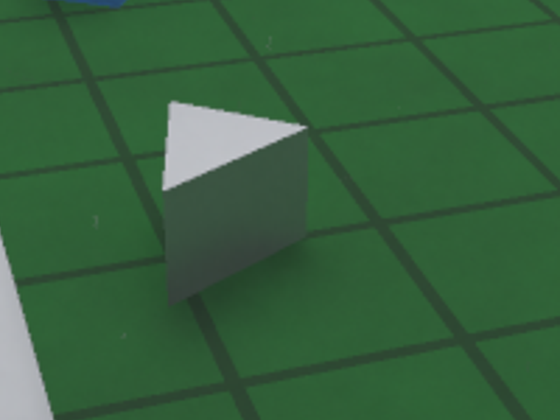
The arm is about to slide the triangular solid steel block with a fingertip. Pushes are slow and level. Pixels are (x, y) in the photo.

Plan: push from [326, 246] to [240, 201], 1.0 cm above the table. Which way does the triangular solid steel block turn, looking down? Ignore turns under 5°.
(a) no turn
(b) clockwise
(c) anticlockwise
c
